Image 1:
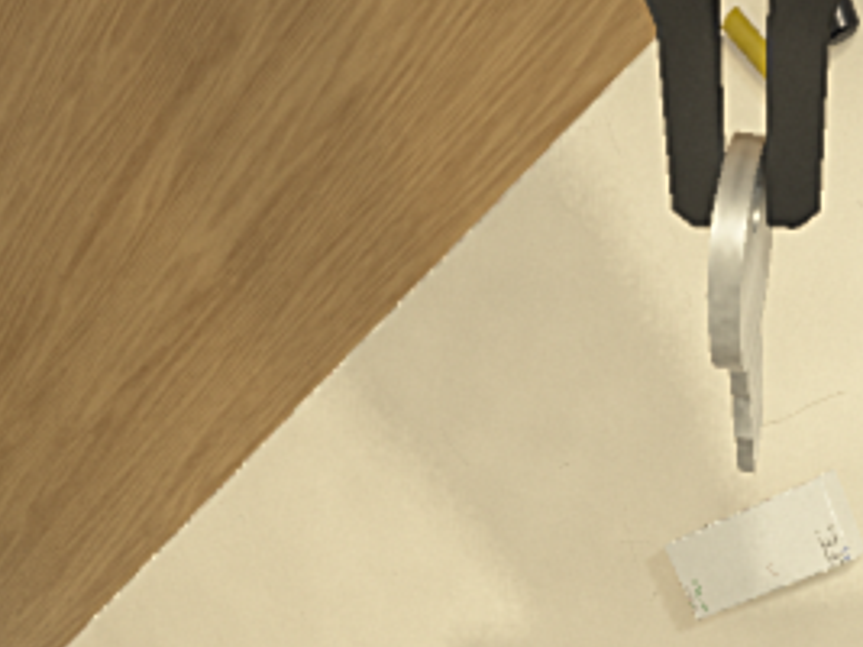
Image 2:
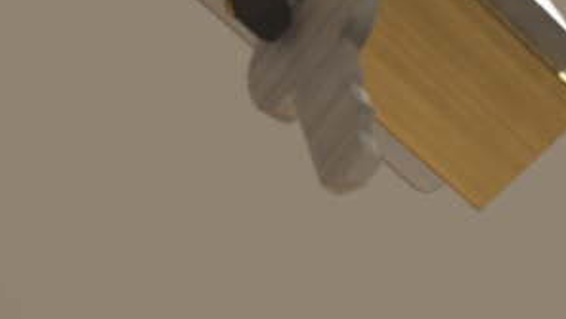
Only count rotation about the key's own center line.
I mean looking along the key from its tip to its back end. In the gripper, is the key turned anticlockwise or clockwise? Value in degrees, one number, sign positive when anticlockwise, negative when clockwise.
9
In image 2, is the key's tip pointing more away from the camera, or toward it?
Toward
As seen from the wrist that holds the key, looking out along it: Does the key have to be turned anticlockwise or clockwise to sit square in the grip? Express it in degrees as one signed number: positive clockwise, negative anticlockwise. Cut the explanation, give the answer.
-9
